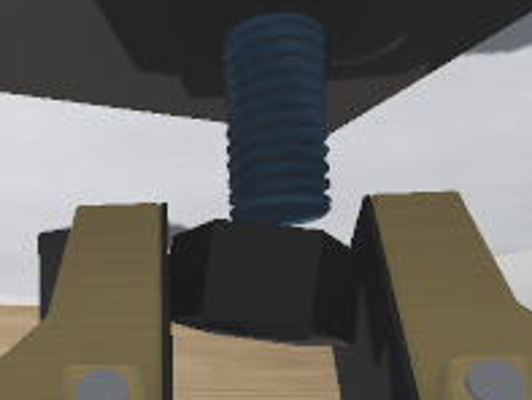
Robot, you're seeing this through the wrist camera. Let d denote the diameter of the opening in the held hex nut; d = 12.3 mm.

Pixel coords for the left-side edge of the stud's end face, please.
x=229, y=219
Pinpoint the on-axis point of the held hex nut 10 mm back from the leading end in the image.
x=254, y=330
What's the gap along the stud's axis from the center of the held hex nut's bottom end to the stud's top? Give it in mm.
3.4 mm
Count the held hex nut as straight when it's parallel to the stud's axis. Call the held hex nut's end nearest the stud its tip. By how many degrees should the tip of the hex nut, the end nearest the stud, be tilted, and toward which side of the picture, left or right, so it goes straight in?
10° to the left
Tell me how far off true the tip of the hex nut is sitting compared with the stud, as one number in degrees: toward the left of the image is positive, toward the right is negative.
-10°
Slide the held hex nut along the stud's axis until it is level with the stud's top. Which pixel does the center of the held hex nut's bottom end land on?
x=265, y=216
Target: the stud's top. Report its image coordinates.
x=279, y=215
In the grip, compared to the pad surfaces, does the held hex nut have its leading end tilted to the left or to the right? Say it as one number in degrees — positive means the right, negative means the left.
+10
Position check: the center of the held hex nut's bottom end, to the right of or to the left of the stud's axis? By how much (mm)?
1.5 mm left
